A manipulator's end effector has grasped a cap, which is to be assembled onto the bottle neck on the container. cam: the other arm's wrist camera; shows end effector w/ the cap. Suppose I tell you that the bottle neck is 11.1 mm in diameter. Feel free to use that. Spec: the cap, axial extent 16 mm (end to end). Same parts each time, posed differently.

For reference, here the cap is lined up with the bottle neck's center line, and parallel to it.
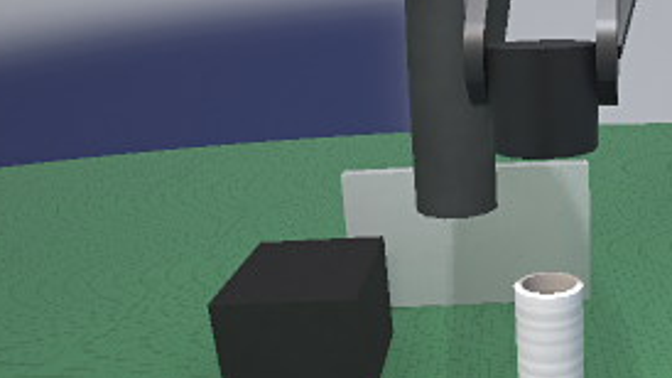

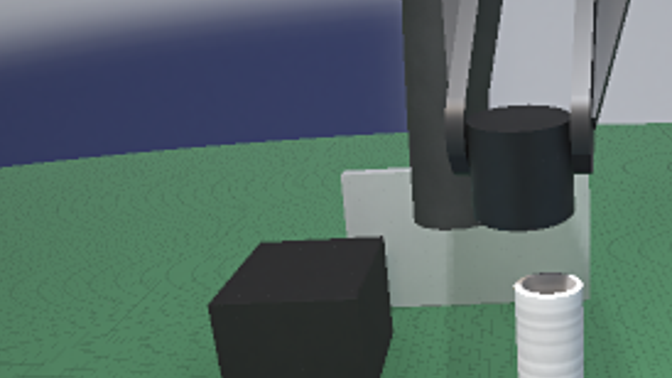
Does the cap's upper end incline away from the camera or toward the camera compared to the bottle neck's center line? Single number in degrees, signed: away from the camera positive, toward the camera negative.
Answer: -5.1

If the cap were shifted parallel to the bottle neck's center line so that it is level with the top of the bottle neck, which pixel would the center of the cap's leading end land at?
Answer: (526, 273)

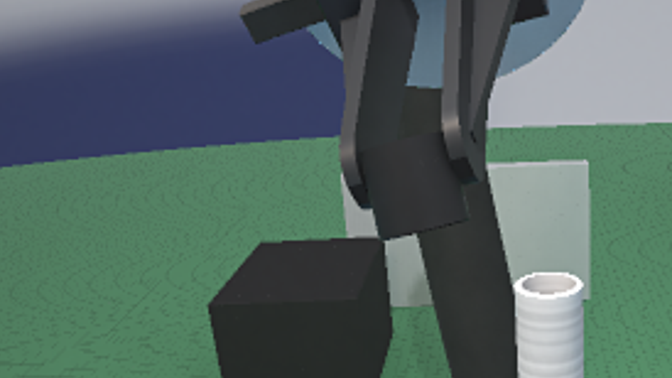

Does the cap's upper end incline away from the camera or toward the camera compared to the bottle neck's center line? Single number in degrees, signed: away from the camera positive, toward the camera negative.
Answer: +14.9

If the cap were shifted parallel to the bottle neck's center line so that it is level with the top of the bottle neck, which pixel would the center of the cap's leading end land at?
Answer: (427, 257)

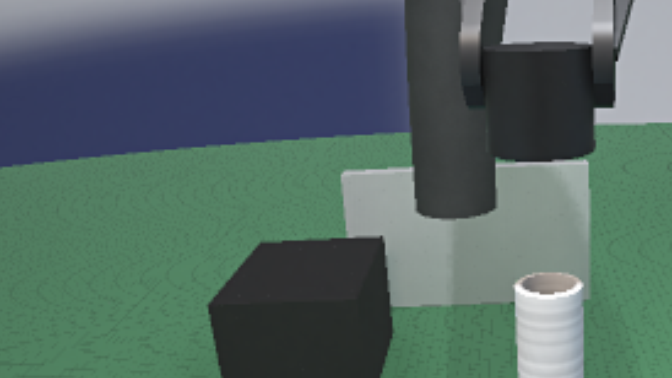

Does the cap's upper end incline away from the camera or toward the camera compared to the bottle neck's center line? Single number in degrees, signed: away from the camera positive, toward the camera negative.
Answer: +0.1

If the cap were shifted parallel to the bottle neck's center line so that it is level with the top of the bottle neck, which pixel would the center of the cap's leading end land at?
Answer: (545, 284)
